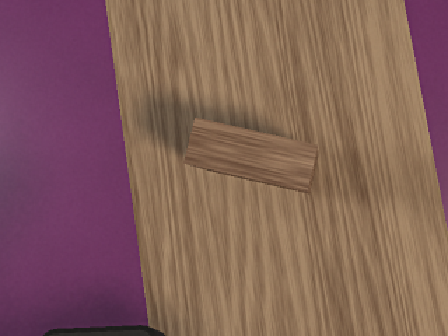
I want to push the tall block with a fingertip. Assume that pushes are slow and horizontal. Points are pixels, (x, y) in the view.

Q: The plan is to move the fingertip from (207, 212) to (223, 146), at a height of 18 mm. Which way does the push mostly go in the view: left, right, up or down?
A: up

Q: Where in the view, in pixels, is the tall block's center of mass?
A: (258, 159)

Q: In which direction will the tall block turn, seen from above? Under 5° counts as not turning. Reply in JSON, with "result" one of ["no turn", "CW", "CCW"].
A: {"result": "CW"}
